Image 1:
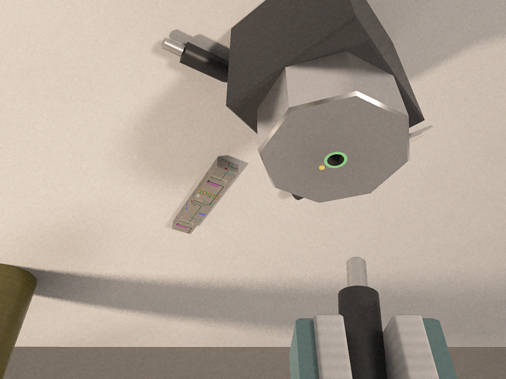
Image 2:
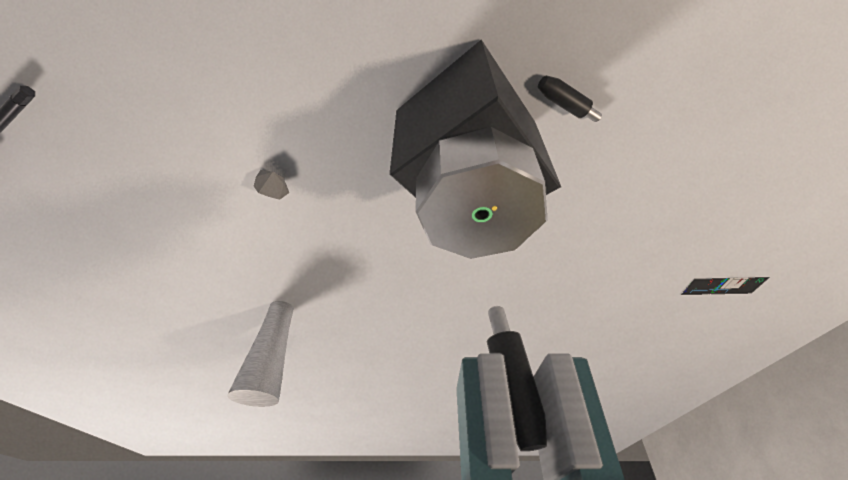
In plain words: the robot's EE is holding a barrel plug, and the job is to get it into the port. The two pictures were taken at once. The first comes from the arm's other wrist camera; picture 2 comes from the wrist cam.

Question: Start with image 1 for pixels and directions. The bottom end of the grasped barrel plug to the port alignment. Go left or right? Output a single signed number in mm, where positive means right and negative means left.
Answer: -0.6
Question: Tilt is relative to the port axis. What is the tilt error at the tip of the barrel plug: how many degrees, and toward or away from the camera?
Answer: 3° away from the camera
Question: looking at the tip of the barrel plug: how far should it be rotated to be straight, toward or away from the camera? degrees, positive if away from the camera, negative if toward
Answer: -3°
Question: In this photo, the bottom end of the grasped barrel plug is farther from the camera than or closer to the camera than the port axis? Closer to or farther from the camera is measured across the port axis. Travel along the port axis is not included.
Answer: closer
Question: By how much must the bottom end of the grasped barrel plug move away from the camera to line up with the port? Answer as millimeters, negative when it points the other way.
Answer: 2.6
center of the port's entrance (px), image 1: (335, 160)
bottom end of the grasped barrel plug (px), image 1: (355, 260)
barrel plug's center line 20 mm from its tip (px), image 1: (360, 327)
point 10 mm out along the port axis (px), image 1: (339, 180)
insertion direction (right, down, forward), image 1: [0.00, -0.76, 0.64]
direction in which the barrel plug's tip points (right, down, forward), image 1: [0.11, -0.75, 0.65]
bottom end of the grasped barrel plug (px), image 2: (495, 308)
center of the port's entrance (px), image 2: (482, 214)
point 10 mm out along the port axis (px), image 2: (484, 232)
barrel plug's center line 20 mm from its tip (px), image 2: (511, 367)
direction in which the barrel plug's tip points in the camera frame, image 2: [-0.11, -0.75, 0.65]
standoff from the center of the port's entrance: 42.9 mm
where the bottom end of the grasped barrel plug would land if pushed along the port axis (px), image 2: (481, 219)
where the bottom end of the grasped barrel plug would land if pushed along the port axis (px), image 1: (336, 154)
